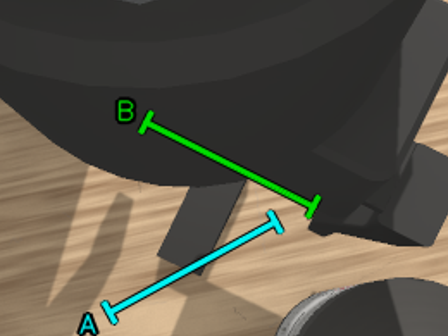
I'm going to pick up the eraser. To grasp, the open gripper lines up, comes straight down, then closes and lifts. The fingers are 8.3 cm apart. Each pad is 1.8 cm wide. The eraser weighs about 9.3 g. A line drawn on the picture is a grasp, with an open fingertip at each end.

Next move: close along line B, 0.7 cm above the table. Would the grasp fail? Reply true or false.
false
